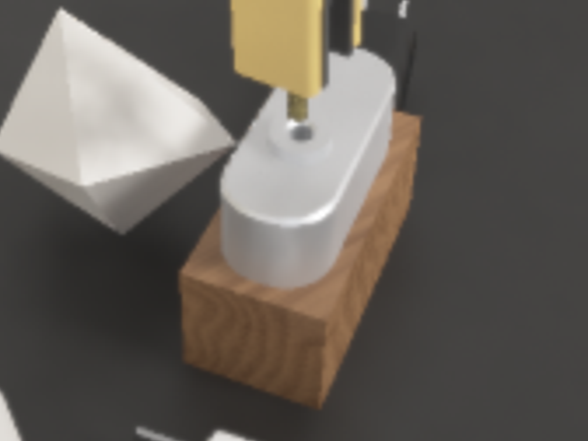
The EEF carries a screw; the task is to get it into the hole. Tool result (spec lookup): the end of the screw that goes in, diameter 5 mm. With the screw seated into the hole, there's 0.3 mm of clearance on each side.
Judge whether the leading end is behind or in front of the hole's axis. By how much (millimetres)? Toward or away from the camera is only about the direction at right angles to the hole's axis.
In front, 1.7 mm
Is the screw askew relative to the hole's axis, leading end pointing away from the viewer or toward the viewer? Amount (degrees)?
Can't tell exactly from this view: probably between 21 deg toward and 23 deg away. A closer look or another angle would help.
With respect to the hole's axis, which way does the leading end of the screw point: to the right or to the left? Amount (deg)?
Hard to tell from this view: probably between 22 deg left and 8 deg right. I'd look again from closer, or from another side.
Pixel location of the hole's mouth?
(301, 130)
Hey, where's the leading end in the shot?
(297, 115)
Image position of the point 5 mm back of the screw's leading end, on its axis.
(297, 99)
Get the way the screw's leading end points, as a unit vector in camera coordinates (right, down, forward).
[0.02, 0.74, 0.67]
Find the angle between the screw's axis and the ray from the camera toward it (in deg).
47 deg
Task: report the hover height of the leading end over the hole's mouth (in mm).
6.0 mm
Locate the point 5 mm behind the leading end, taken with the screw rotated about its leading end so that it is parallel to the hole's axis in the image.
(298, 99)
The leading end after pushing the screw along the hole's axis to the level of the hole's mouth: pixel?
(296, 135)
